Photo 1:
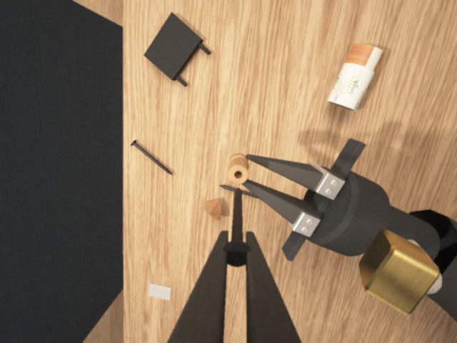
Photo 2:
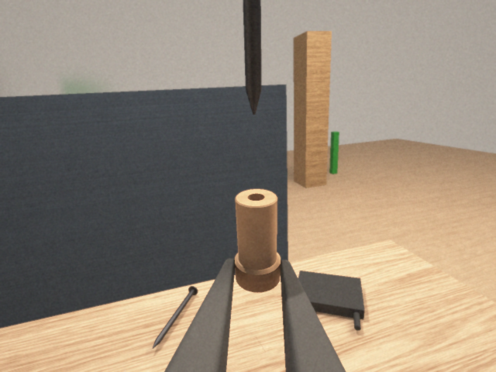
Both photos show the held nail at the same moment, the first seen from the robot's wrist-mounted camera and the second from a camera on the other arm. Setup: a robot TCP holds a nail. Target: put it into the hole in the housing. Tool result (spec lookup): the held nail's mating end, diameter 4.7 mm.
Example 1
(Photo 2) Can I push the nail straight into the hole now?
Yes. It's lined up and straight, so push it straight in.
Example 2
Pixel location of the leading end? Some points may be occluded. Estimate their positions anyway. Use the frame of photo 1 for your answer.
[238, 188]
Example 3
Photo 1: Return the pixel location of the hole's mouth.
[238, 174]
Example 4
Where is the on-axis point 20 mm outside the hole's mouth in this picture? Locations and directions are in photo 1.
[238, 184]
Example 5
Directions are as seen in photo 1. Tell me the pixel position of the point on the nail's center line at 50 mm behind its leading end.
[237, 228]
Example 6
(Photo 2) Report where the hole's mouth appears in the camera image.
[256, 197]
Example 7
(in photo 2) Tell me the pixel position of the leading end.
[254, 114]
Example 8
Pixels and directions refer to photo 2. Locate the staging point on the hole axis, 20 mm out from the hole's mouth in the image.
[254, 138]
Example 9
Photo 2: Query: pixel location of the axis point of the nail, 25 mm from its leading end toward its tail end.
[252, 17]
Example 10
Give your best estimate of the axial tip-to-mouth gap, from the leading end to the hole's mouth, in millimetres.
27.1 mm
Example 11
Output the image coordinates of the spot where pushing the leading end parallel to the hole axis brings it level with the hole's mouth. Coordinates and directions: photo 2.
[255, 197]
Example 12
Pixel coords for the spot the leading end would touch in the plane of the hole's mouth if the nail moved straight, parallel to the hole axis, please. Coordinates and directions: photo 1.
[238, 174]
